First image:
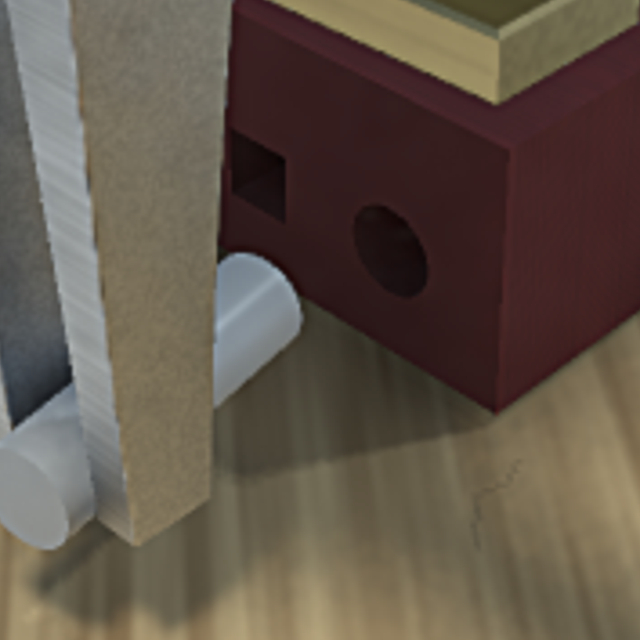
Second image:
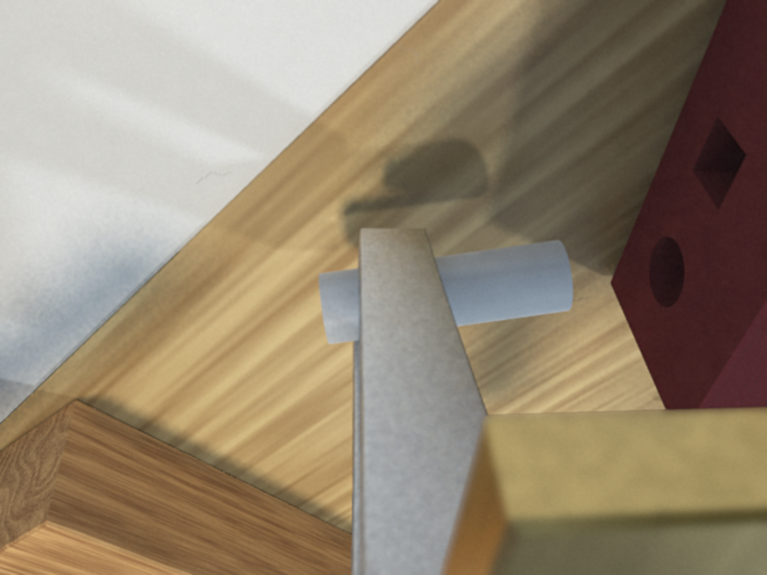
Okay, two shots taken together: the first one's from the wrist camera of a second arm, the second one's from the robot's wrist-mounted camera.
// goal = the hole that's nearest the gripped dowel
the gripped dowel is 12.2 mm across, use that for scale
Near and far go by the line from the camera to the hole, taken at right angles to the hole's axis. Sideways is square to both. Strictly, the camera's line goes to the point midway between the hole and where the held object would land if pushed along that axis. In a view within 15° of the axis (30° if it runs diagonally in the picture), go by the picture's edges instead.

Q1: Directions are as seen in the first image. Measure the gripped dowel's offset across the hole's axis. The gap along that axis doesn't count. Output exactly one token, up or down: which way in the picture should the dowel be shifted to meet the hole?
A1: down

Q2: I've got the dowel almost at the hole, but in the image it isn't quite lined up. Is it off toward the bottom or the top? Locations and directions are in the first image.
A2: top

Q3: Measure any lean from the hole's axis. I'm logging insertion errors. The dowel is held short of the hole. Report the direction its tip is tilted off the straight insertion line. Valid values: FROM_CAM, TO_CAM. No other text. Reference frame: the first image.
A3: FROM_CAM

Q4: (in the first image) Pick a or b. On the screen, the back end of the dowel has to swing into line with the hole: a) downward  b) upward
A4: b

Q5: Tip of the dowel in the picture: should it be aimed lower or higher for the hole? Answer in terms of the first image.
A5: lower
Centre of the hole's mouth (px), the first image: (390, 251)
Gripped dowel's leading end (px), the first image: (258, 299)
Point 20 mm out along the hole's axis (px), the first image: (273, 323)
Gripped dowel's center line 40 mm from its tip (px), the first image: (29, 493)
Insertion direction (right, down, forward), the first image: [0.70, -0.36, 0.61]
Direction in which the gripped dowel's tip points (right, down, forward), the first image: [0.57, -0.41, 0.71]
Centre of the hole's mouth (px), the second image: (665, 272)
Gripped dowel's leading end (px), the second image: (562, 275)
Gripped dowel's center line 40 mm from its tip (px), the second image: (330, 307)
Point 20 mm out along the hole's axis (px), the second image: (557, 272)
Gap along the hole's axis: 20 mm
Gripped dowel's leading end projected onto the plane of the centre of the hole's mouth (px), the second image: (675, 274)
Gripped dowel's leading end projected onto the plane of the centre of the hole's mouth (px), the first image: (378, 226)
